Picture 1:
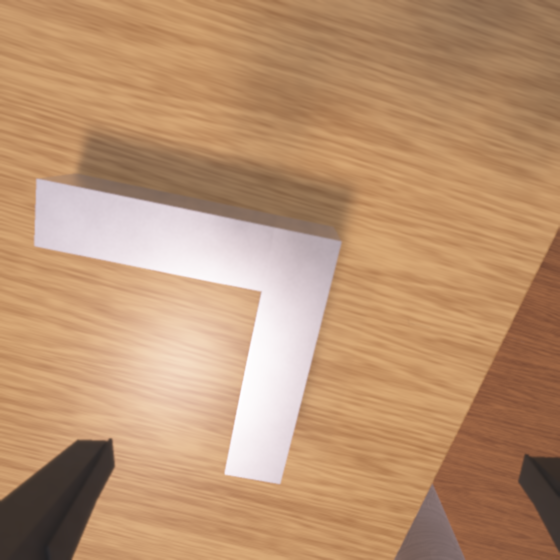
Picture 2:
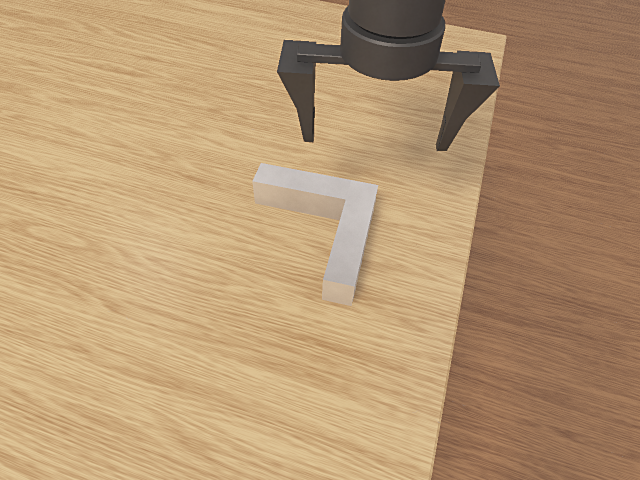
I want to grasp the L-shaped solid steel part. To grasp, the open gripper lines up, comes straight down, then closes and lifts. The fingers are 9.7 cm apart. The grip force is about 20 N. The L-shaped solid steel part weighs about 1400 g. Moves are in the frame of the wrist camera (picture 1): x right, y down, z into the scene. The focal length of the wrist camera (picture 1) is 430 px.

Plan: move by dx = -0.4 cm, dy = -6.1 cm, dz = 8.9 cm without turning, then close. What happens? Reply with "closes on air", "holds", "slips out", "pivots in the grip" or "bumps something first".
bumps something first

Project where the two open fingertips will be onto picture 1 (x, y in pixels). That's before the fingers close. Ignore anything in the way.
(182, 234) and (399, 242)

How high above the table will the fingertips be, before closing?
1.0 cm

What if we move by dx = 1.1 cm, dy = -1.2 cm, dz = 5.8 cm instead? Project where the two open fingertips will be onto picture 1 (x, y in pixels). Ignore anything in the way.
(202, 358) and (461, 367)
